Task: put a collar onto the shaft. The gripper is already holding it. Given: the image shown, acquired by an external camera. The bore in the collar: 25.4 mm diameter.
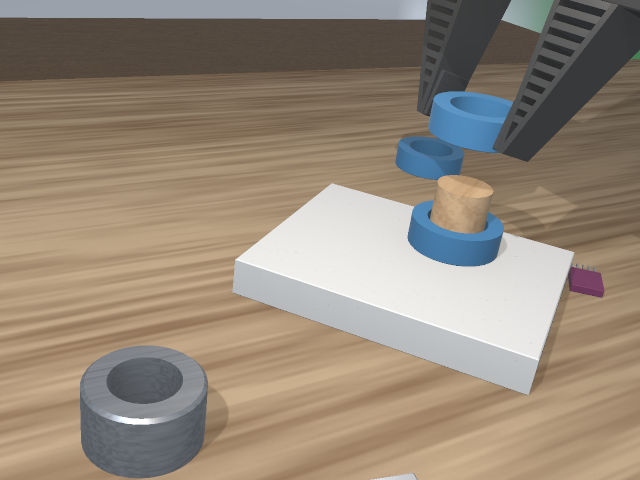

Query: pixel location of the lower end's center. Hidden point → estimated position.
(476, 135)

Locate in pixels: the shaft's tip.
(465, 186)

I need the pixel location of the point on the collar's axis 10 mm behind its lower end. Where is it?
(481, 110)

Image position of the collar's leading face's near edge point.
(472, 150)

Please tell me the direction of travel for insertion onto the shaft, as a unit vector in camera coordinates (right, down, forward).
[-0.12, 0.88, 0.45]

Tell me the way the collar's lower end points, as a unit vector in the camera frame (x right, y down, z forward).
[-0.12, 0.88, 0.45]

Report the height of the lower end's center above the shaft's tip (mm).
21

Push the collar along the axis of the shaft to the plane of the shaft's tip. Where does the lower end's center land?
(464, 185)
